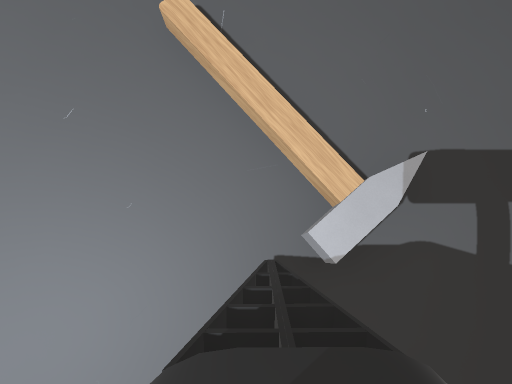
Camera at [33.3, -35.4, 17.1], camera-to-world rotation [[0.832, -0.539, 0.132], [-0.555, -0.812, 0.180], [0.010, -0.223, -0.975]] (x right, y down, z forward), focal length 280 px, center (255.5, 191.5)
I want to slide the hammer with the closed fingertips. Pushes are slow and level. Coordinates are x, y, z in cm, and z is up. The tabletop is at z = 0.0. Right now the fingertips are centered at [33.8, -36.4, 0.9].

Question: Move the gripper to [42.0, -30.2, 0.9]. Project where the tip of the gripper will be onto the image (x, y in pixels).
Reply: [321, 108]

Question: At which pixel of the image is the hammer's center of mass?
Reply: [344, 194]

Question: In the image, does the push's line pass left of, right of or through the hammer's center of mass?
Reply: Left of it

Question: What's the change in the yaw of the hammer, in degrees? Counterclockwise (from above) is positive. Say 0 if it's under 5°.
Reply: -34
